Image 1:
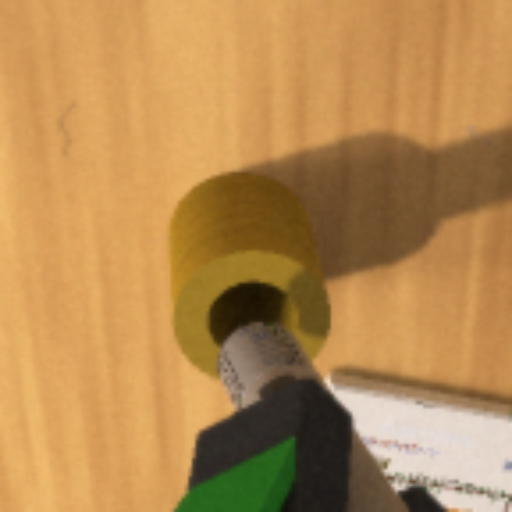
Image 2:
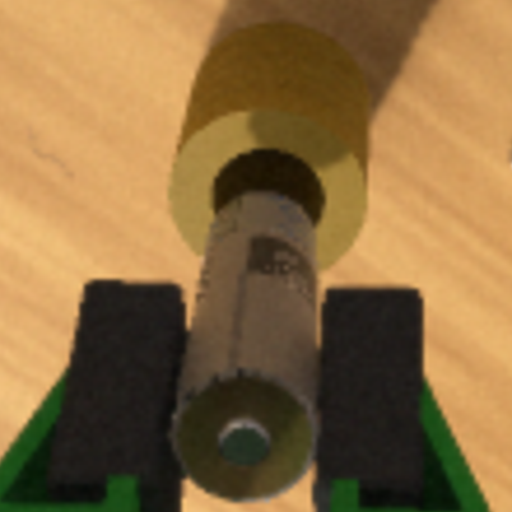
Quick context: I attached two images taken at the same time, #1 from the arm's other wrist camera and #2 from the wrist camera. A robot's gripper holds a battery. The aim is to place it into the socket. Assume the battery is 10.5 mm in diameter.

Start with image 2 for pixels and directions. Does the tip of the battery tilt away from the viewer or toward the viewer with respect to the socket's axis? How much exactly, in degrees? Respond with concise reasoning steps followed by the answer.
If it were straight, the battery would be seen about 30° from end-on
It's seen about 18° from end-on
Its tail end leans 30 - 18 = 12° toward the viewer, so its tip points away from the viewer
=> away, 12°
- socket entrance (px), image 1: [253, 321]
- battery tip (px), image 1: [259, 360]
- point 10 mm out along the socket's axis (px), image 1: [259, 365]
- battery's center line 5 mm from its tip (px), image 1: [270, 379]
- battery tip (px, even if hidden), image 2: [262, 243]
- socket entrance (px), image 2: [268, 199]
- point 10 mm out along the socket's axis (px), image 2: [261, 250]
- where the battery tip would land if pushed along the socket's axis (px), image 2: [268, 199]
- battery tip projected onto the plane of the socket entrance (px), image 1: [253, 320]
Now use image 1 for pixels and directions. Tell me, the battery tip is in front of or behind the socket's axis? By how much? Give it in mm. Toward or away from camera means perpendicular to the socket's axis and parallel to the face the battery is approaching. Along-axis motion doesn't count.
0.0 mm
